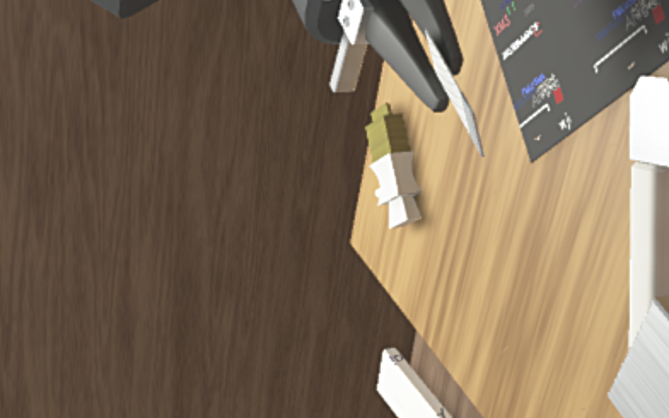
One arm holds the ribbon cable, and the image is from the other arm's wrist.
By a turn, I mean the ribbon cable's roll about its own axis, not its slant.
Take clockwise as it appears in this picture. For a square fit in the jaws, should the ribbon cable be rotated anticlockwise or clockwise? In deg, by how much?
Clockwise, 27 degrees
